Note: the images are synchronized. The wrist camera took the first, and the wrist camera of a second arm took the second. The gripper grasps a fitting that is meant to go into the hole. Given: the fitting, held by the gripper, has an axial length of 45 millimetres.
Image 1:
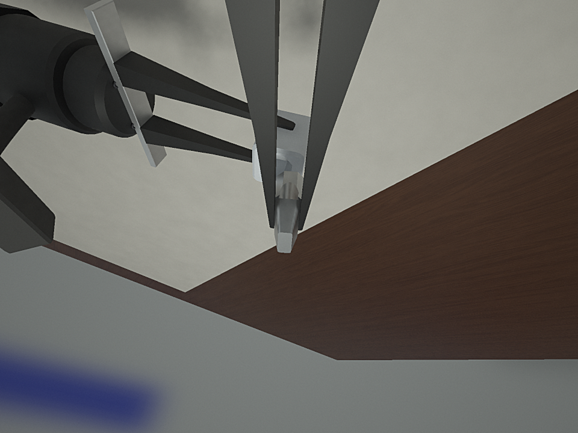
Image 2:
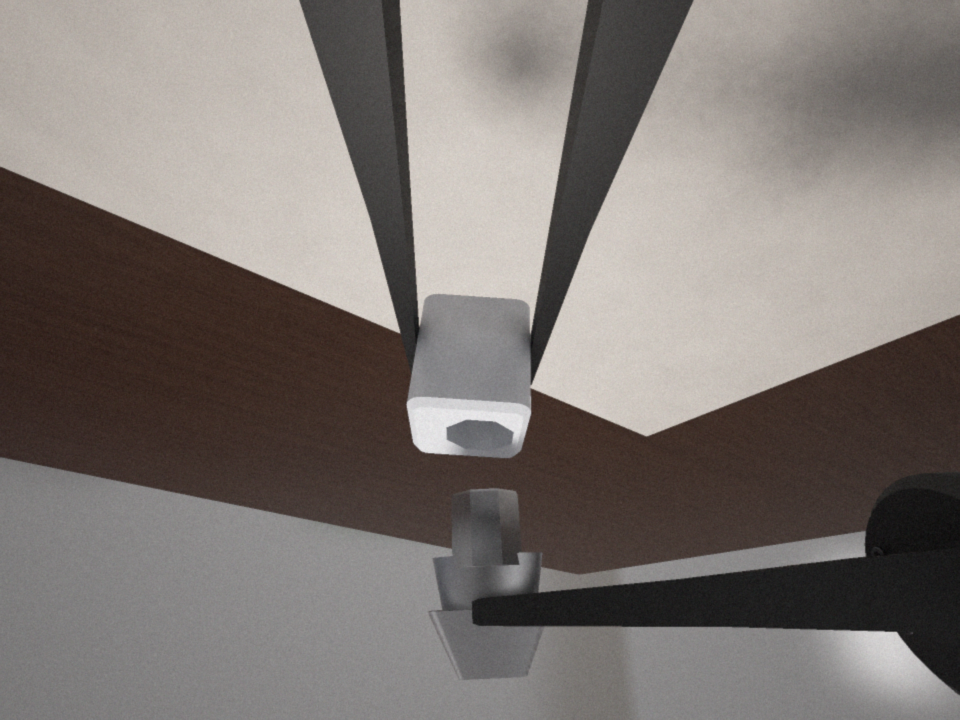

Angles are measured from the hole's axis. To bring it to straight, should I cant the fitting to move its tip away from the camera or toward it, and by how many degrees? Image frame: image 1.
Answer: Tip toward the camera, 7°

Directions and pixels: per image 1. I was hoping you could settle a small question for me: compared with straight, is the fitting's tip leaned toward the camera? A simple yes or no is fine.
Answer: No

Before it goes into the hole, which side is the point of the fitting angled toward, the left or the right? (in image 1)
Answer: It's angled toward the left.

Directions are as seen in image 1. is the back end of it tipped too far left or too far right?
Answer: right

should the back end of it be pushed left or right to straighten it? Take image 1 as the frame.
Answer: left

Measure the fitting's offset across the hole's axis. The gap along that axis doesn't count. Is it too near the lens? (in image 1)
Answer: Yes

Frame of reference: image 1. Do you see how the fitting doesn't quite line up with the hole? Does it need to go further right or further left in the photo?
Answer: It needs to go further left.

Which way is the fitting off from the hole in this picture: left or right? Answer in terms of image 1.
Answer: right
